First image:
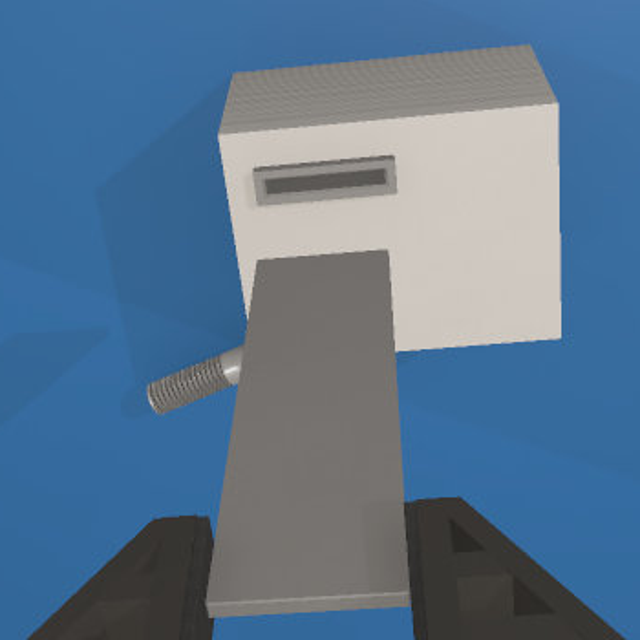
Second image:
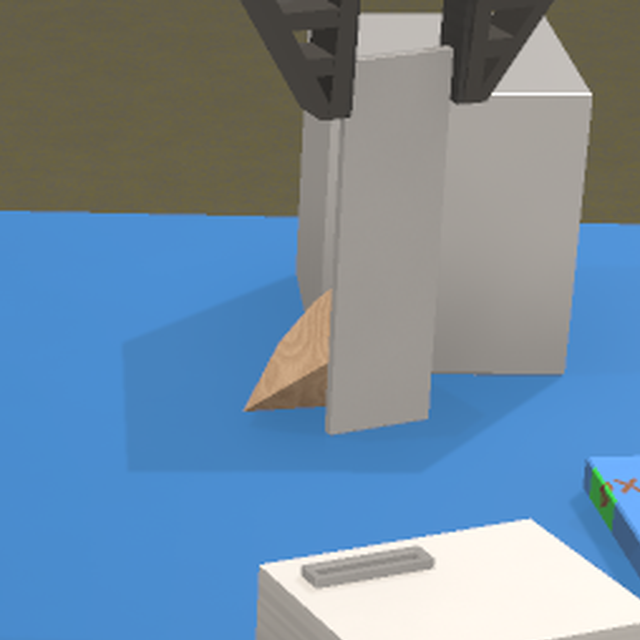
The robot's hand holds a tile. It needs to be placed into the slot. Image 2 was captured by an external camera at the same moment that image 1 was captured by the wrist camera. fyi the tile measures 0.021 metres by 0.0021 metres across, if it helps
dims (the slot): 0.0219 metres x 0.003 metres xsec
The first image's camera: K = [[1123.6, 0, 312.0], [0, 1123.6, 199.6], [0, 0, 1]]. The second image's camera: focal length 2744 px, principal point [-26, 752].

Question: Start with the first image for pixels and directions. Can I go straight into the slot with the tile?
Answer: Yes. It's lined up and straight, so guide it straight in.

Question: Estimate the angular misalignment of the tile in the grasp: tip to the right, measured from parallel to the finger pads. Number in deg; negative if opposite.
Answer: +1
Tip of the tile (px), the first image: [323, 259]
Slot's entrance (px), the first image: [325, 183]
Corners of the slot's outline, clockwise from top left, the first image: [264, 181], [384, 170], [385, 185], [266, 195]
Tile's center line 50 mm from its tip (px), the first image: [314, 466]
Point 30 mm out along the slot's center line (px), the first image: [323, 264]
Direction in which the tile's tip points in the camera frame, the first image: [0.03, -0.45, 0.89]
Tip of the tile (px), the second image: [376, 425]
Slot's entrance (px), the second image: [368, 562]
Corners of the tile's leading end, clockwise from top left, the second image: [324, 432], [423, 415], [428, 419], [329, 435]
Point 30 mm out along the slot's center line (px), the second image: [377, 419]
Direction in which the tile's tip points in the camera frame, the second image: [0.02, 0.87, 0.49]
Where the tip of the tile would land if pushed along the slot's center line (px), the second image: [367, 561]
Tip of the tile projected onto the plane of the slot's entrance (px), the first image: [325, 182]
